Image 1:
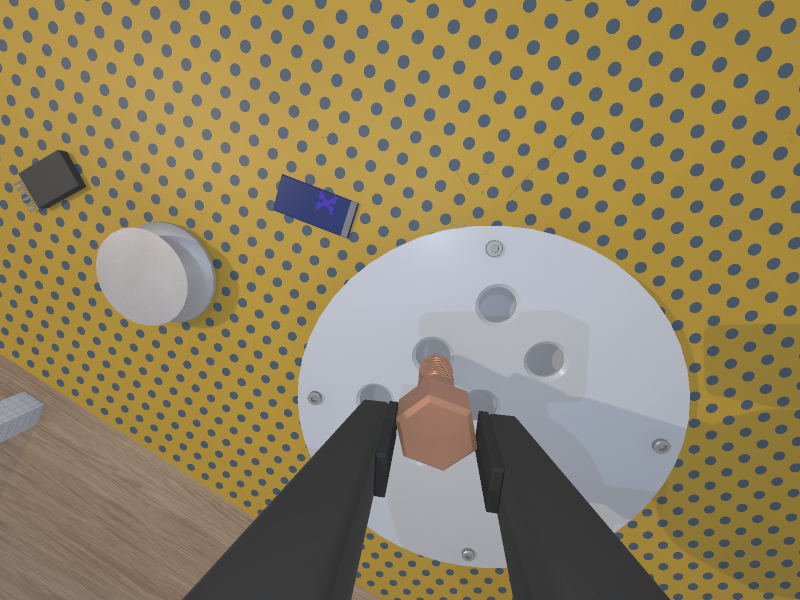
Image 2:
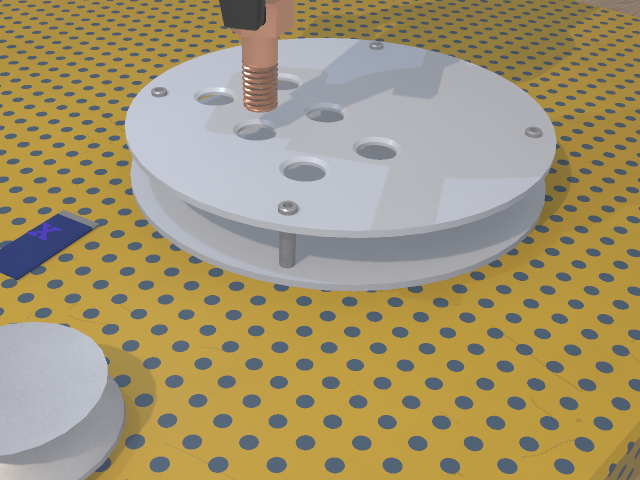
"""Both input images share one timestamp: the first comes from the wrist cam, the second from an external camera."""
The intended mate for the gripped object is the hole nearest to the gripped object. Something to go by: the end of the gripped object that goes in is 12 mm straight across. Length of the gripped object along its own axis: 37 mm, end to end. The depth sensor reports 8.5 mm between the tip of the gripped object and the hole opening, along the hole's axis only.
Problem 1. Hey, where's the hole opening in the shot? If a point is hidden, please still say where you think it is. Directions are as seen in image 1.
(432, 356)
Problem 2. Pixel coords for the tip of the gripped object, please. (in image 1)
(435, 369)
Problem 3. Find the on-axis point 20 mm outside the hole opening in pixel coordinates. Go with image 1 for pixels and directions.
(432, 381)
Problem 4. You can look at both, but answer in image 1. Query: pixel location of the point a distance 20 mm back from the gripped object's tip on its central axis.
(436, 399)
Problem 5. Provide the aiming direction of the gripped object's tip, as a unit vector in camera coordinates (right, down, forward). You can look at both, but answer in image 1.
[0.11, -0.23, 0.97]
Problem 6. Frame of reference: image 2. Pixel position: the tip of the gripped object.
(260, 105)
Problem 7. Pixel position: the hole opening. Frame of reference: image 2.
(256, 129)
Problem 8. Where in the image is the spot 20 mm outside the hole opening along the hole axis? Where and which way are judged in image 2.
(256, 74)
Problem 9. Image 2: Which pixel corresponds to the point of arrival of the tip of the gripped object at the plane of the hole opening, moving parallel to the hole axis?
(260, 128)
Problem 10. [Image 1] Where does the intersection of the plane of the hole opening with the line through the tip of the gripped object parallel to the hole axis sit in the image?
(435, 359)
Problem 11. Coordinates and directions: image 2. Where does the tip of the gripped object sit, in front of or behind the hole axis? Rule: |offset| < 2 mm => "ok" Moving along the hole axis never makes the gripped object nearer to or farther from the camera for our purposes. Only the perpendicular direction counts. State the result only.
ok
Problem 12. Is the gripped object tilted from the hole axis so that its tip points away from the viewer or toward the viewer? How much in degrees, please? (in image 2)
0.0°
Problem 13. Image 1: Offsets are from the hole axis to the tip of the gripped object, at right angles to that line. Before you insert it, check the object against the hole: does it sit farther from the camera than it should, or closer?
Farther
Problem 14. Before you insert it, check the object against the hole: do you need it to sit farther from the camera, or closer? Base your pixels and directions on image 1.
Closer
